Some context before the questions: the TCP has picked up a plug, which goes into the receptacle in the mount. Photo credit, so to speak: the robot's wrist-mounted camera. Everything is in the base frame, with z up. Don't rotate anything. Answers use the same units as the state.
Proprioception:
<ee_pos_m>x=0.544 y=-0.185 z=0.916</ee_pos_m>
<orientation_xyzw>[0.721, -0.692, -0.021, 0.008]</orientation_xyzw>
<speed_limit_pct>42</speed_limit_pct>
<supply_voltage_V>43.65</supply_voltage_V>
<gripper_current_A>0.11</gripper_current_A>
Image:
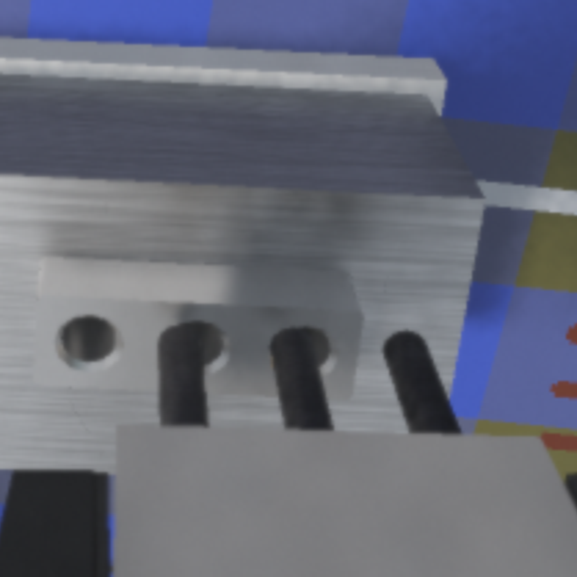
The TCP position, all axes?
x=0.544 y=-0.185 z=0.916
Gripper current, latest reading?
0.11 A
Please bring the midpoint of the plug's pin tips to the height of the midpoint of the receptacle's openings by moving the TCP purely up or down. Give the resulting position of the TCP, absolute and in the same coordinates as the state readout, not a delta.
x=0.544 y=-0.185 z=0.912
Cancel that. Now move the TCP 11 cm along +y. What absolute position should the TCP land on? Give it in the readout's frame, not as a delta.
x=0.544 y=-0.075 z=0.916
